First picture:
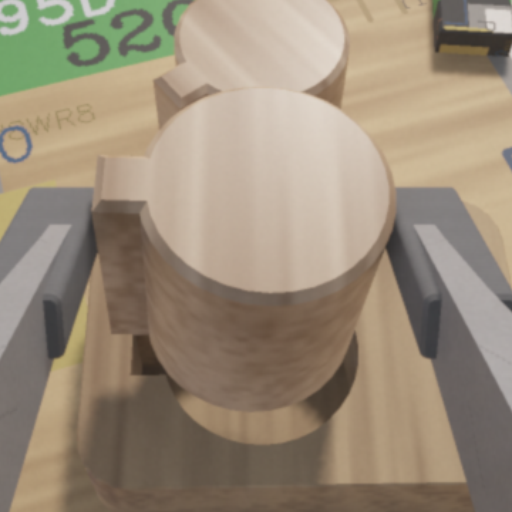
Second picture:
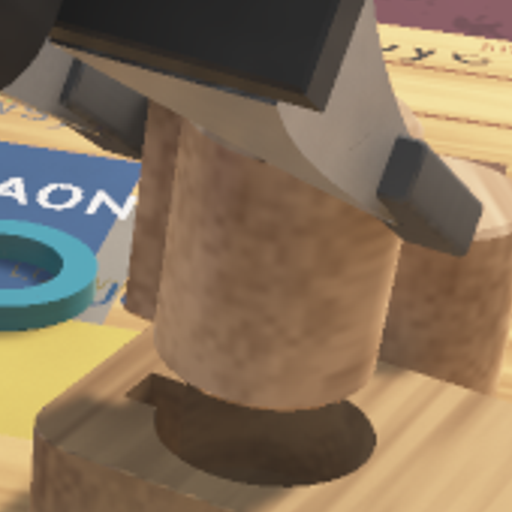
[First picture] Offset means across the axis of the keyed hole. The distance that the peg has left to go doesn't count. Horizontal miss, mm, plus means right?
-2.0 mm
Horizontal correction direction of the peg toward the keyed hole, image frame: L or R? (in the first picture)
R
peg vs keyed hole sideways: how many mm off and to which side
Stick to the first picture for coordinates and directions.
2.0 mm, left
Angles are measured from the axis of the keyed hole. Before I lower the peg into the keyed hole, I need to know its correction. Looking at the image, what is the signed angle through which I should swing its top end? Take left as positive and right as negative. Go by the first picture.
3°
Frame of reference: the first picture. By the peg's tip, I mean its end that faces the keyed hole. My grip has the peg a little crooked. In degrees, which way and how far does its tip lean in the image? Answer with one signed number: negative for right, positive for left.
3°
